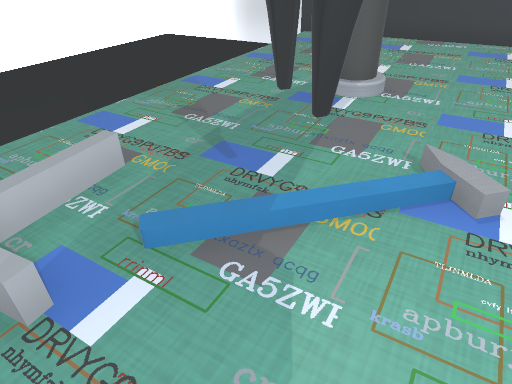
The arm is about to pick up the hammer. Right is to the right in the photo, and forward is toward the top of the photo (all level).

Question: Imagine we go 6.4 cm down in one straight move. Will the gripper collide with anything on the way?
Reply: No.
